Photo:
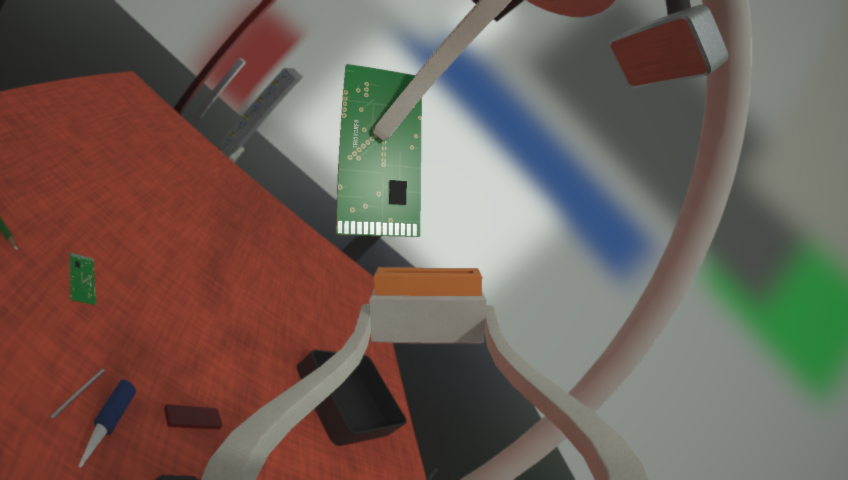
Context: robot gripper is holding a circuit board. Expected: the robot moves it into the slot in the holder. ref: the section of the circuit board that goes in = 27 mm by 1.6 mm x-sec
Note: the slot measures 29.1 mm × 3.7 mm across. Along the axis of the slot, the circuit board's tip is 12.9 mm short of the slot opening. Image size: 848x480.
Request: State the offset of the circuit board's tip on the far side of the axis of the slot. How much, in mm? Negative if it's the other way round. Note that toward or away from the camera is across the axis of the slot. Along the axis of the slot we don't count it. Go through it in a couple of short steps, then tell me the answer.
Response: Tip at [379, 235], slot at [428, 271]
Gap along the axis ≈ 12.9 mm
Pushed straight in, it lands at [380, 275]
Its miss has a component of 4.4 px to the near side
Scale that way ≈ 0.87 px/mm
Offset = 4.4 / 0.87 = 5.1 mm
Answer: -5.1

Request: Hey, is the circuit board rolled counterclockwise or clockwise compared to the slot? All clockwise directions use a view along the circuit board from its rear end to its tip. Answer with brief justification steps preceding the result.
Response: Across its tip, its midline runs from [336, 234] to [419, 237]
Matched to the slot, that would run from [336, 235] to [422, 236]
So it's rolled about 24° counterclockwise
Answer: Counterclockwise

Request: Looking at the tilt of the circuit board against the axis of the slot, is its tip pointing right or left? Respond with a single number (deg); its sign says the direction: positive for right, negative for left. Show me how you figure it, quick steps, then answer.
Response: Tip at [379, 235]
50 mm back along its center line: [383, 86]
If it were straight, that would be at [379, 74]
The difference has a component of 2.5 px right
At about 3.12 px/mm, that's 2.5 / 3.12 = 0.8 mm
Its rear end leans asin(0.8 / 50) = 1° that way, so its tip points left
Answer: -1

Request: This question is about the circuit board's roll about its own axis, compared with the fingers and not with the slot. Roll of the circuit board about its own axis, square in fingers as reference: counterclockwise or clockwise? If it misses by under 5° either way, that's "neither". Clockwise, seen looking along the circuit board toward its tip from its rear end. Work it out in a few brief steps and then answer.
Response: Across its tip, its midline runs from [336, 234] to [419, 237]
Square in the fingers, that would run from [335, 234] to [421, 236]
So it's rolled about 9° counterclockwise
Answer: Counterclockwise

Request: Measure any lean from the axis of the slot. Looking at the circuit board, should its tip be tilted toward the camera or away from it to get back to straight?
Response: away

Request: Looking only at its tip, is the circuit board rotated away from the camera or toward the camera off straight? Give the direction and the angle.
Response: Toward the camera, 14°

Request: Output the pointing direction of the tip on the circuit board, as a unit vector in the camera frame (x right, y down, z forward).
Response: [-0.01, 1.00, -0.05]

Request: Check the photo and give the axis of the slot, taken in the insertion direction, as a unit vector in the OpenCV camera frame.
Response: [-0.01, 0.98, 0.19]
